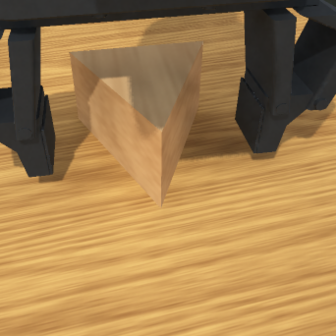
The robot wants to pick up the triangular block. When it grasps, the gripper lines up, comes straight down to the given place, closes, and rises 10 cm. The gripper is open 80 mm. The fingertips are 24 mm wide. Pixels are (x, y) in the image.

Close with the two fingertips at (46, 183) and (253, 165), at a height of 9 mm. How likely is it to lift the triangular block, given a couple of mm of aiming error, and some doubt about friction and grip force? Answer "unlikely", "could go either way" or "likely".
could go either way
